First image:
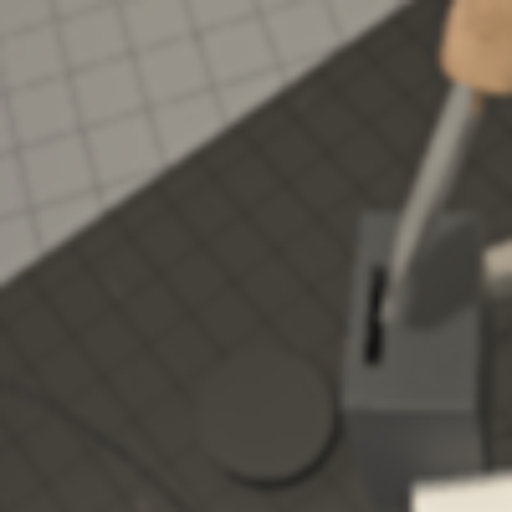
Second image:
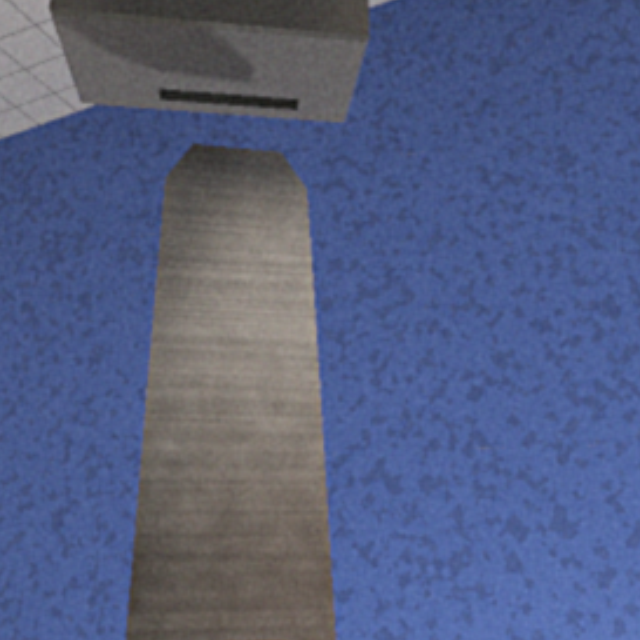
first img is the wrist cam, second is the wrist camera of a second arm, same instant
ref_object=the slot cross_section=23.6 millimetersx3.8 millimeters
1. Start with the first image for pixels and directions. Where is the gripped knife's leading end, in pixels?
[389, 291]
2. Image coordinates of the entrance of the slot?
[376, 314]
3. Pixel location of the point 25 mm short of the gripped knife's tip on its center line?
[416, 223]
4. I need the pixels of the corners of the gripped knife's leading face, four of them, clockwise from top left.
[392, 260], [397, 261], [385, 324], [380, 323]
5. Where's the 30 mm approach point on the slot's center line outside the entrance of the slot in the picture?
[356, 226]
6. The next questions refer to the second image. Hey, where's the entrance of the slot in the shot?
[229, 99]
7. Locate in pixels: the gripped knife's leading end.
[237, 149]
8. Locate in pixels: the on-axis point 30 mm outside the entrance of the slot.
[217, 267]
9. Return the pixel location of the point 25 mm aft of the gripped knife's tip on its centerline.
[236, 277]
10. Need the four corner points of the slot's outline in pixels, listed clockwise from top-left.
[157, 88], [299, 99], [297, 110], [159, 100]
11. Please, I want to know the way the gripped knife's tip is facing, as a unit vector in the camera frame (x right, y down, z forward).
[-0.07, -0.78, 0.62]
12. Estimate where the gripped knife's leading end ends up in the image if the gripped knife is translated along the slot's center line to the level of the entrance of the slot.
[240, 88]
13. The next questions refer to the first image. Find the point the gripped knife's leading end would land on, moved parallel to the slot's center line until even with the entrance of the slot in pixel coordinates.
[395, 322]
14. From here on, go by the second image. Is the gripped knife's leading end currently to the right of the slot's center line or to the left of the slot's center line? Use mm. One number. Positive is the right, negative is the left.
+1.8
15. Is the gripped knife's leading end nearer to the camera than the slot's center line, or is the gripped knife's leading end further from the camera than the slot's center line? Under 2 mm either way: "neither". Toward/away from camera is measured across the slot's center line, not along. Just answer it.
nearer
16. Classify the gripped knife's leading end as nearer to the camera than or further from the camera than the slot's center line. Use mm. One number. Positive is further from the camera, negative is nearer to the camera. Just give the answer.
-4.0
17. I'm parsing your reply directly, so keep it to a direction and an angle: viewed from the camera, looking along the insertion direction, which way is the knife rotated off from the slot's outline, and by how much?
clockwise 5°
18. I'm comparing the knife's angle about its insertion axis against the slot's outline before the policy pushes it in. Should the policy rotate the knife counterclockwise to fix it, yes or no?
Yes.
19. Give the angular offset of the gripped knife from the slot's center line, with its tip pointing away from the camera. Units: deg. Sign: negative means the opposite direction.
+18
